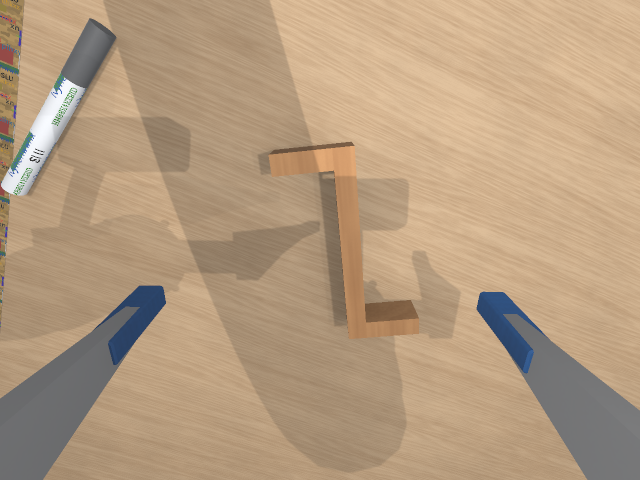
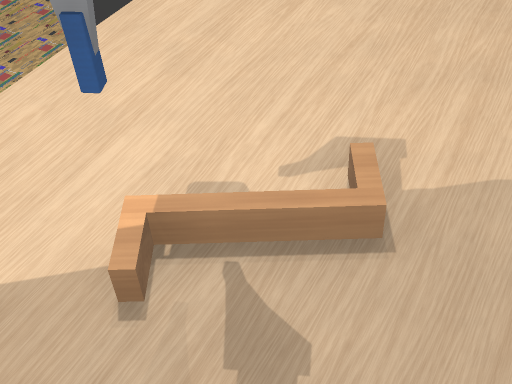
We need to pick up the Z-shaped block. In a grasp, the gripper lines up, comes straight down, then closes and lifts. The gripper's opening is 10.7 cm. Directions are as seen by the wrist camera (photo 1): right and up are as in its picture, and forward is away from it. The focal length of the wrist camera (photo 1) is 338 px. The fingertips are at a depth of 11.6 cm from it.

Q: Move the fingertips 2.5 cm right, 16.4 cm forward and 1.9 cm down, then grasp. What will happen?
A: It's held firmly, and lifts cleanly.
